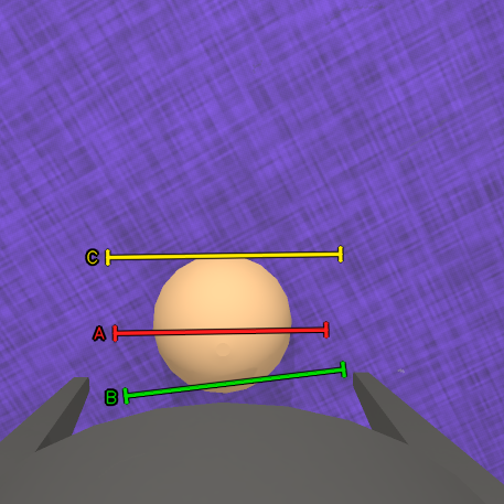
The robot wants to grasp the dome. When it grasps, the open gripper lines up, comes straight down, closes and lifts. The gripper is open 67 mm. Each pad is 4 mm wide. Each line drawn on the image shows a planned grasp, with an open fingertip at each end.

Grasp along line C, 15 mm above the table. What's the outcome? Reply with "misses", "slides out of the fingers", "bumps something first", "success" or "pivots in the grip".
misses
